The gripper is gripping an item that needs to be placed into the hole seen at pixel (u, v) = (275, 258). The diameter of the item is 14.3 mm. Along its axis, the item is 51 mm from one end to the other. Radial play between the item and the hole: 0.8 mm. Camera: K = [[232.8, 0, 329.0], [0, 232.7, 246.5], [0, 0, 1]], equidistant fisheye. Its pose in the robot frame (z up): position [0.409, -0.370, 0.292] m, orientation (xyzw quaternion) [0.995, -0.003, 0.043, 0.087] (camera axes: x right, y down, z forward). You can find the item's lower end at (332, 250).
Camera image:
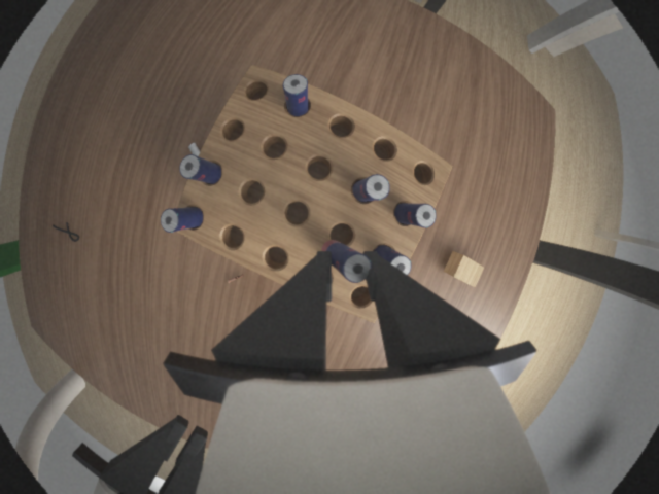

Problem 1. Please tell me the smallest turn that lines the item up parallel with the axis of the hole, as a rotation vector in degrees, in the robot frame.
[1, -8, 0]
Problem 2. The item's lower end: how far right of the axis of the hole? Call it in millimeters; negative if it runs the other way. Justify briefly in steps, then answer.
Tip at (332, 250), hole at (275, 258)
Gap along the axis ≈ 2.7 mm
Pushed straight in, it lands at (331, 249)
Its miss has a component of 56.6 px right
Scale that way ≈ 1.48 px/mm
Offset = 56.6 / 1.48 = 38.2 mm
Answer: 38.2
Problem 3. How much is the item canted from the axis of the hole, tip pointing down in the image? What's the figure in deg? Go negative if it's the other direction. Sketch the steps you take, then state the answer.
Tip at (332, 250)
50 mm back along its center line: (357, 268)
If it were straight, that would be at (342, 271)
The difference has a component of 2.1 px up in the image
At about 2.1 px/mm, that's 2.1 / 2.1 = 1.0 mm
Its back end leans asin(1.0 / 50) = 1° that way, so its tip points down in the image
Answer: 1
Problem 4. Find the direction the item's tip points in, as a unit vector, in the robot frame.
[-0.14, -0.02, -0.99]
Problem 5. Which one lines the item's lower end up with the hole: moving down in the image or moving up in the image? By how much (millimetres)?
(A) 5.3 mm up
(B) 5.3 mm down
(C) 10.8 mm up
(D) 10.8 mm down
B
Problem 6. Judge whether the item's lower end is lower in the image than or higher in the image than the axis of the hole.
Higher
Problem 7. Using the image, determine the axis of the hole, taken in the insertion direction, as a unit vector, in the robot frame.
[0.00, 0.00, -1.00]
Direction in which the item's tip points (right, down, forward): [-0.22, -0.15, 0.96]
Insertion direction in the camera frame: [-0.09, -0.17, 0.98]
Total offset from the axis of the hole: 38.5 mm
